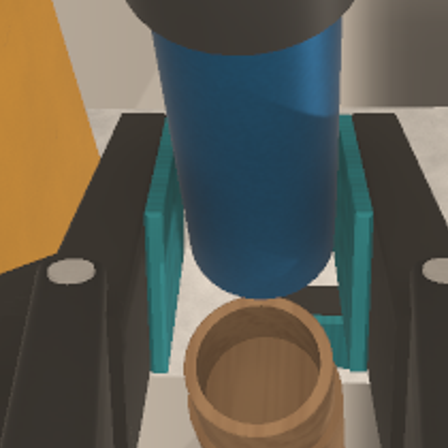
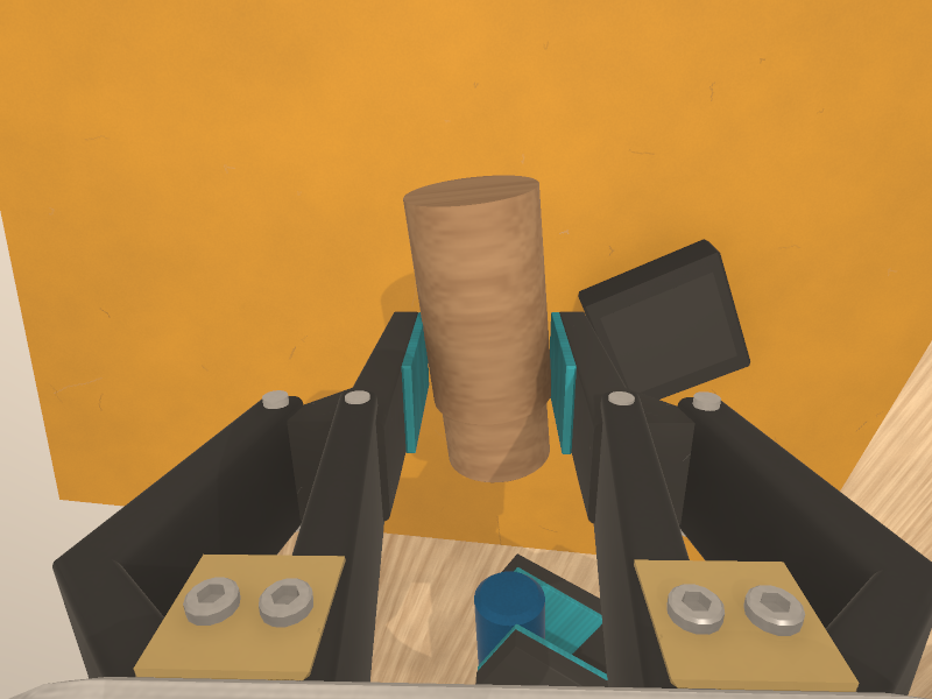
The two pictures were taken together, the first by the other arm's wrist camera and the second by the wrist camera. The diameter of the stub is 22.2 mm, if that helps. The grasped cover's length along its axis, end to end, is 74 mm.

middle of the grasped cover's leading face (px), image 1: (258, 363)
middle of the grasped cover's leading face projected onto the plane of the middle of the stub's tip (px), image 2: (504, 585)
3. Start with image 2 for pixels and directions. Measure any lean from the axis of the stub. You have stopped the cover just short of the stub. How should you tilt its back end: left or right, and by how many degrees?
Right, 3°
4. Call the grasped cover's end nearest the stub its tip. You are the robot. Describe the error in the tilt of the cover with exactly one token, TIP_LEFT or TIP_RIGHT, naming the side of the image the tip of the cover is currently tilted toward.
TIP_RIGHT
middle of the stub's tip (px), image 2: (509, 592)
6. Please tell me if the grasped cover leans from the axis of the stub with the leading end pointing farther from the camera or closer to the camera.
farther
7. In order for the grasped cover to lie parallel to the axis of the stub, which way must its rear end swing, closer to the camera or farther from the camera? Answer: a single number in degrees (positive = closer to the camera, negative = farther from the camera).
-2
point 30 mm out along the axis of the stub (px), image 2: (506, 514)
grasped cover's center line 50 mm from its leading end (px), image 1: (274, 440)
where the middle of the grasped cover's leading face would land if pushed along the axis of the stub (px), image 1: (245, 232)
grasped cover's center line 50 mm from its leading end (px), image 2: (481, 286)
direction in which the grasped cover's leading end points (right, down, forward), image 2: [0.11, 0.90, 0.42]
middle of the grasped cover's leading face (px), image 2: (499, 451)
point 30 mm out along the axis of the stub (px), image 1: (269, 325)
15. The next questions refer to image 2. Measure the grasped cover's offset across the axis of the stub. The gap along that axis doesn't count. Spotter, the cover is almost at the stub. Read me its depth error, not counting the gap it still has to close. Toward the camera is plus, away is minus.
-2.9 mm
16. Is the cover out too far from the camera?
Yes
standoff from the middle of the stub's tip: 0.0499 m
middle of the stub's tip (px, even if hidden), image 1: (263, 240)
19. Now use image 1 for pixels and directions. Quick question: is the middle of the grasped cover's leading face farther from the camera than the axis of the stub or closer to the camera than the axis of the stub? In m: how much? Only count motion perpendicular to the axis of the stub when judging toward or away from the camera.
farther, 0.0019 m
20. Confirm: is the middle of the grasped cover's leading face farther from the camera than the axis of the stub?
yes
